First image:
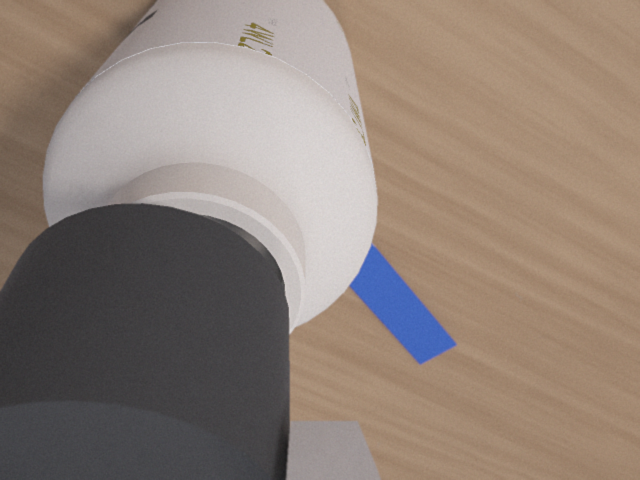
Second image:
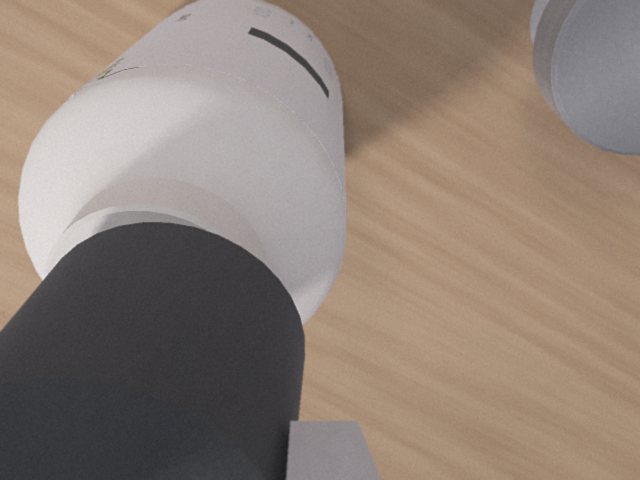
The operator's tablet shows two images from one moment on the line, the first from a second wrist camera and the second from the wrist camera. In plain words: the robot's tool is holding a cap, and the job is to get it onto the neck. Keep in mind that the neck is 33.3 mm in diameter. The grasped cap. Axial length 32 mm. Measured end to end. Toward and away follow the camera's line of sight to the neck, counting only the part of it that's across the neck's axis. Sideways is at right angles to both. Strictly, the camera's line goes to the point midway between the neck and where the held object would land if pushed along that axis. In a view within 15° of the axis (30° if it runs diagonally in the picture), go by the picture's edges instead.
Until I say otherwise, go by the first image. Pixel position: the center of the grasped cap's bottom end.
[152, 319]
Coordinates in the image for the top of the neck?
[193, 292]
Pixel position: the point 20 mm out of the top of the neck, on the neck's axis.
[170, 391]
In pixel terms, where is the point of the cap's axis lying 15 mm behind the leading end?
[131, 402]
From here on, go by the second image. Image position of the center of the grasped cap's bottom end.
[172, 341]
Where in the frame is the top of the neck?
[152, 305]
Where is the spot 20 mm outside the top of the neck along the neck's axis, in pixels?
[113, 398]
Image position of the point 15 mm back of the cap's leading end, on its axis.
[142, 414]
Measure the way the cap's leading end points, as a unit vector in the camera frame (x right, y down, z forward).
[0.04, -0.45, 0.89]
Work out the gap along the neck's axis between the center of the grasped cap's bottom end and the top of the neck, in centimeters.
0.7 cm
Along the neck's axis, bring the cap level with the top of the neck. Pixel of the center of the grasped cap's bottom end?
[182, 311]
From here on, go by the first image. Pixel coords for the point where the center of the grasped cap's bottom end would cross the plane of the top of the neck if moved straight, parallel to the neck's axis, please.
[162, 287]
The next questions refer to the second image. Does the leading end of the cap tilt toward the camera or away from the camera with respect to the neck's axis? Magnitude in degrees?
Away, 1°
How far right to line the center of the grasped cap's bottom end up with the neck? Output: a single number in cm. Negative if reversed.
-0.5
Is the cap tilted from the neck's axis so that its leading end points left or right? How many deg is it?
Right, 2°
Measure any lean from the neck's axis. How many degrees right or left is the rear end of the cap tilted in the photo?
2° left.
